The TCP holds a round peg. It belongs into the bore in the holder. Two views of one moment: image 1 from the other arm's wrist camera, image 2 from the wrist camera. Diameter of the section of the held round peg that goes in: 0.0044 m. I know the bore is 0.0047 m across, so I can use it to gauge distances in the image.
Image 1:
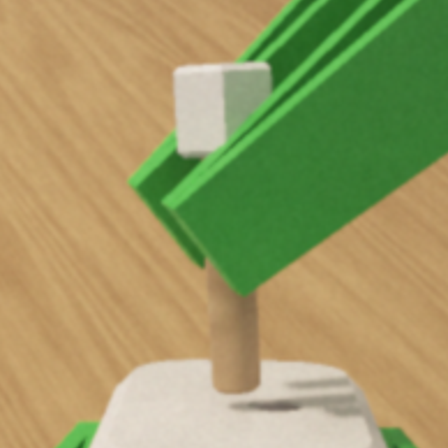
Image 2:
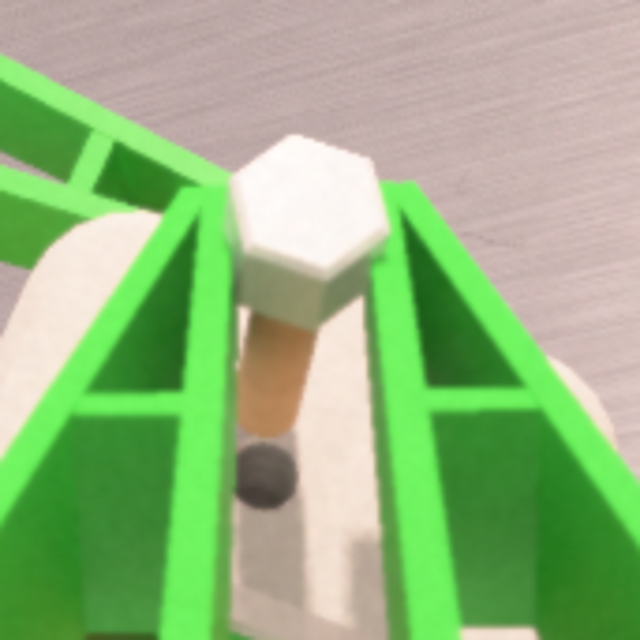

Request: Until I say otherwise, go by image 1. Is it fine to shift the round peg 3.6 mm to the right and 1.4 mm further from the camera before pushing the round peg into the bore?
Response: Not yet. Swing the round peg's back end 4 degrees to the right, pivoting on its tip. Then make that move, and slide it straight in.
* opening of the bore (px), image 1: (276, 405)
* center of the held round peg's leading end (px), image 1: (236, 390)
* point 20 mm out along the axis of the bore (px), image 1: (282, 182)
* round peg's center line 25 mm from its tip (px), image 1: (223, 104)
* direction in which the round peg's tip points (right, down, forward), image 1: [0.06, 0.97, 0.24]
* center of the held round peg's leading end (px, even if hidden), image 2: (265, 409)
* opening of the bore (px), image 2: (264, 474)
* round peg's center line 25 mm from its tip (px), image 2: (304, 229)
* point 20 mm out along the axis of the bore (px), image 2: (289, 363)
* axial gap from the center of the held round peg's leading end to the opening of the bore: 1.7 mm
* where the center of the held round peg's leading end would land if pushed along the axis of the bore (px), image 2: (263, 418)
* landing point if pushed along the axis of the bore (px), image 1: (236, 408)

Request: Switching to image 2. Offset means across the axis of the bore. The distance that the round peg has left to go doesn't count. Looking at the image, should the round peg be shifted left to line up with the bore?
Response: No

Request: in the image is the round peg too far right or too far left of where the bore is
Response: too far left

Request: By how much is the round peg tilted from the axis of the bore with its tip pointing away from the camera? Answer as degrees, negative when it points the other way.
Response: -4
